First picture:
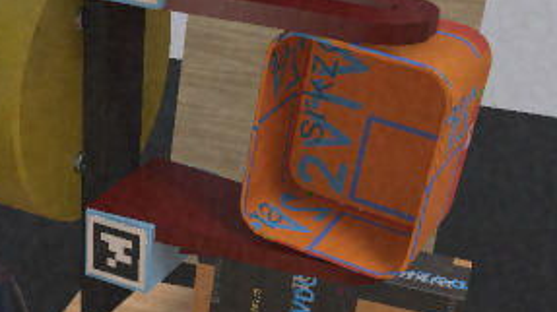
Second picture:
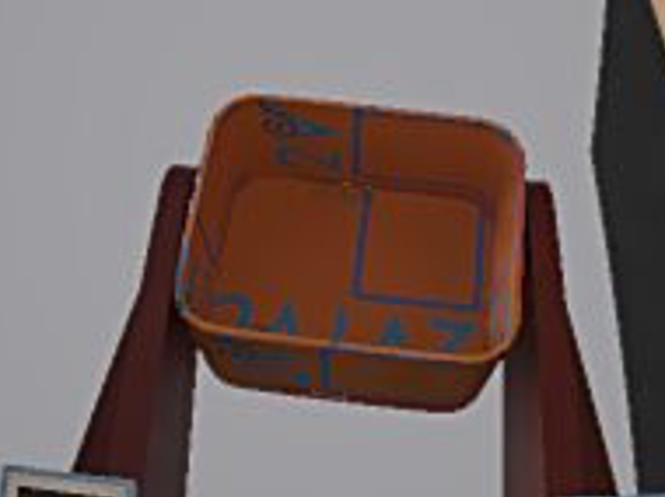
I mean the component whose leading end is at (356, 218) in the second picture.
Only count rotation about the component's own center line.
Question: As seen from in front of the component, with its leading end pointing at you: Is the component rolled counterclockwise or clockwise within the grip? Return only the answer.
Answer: Clockwise
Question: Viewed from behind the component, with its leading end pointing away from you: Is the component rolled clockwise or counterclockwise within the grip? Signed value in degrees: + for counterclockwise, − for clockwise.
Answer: 5
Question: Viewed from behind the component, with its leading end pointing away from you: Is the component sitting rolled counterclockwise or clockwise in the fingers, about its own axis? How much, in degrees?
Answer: Counterclockwise, 5°
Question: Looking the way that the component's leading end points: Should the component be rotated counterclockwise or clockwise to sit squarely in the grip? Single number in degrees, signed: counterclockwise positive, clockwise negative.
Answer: -5
